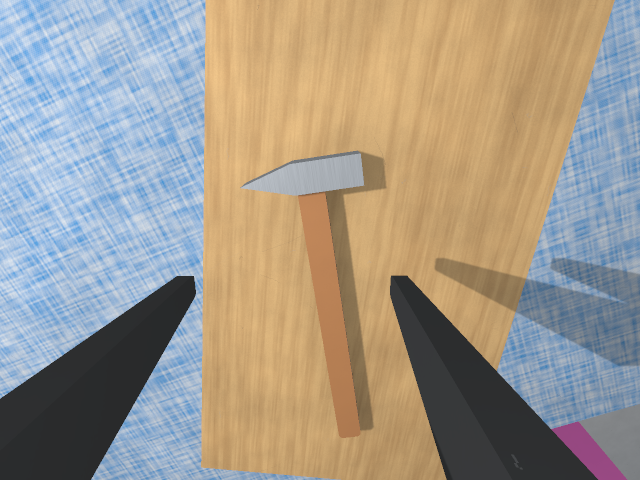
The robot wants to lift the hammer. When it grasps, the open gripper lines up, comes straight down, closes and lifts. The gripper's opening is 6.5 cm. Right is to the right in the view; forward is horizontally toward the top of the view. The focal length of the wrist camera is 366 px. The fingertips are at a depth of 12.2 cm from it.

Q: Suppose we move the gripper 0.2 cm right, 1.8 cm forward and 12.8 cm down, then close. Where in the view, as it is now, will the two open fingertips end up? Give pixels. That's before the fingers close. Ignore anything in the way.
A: [260, 174] and [360, 173]

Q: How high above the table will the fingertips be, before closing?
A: 1.1 cm

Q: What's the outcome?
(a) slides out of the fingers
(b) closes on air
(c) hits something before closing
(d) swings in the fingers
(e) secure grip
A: c
